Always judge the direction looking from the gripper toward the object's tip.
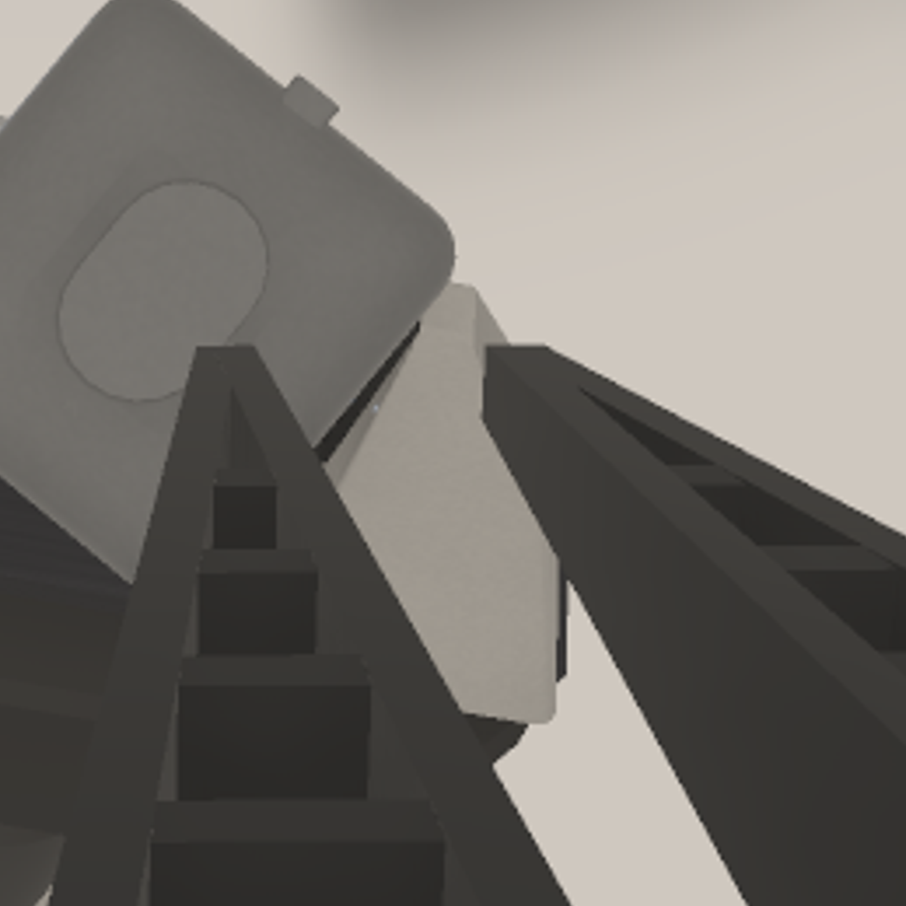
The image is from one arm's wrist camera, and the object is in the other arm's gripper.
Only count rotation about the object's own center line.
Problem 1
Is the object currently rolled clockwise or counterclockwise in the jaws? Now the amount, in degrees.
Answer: Counterclockwise, 29 deg
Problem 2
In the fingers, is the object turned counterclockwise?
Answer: Yes
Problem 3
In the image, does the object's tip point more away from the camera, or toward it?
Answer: Toward
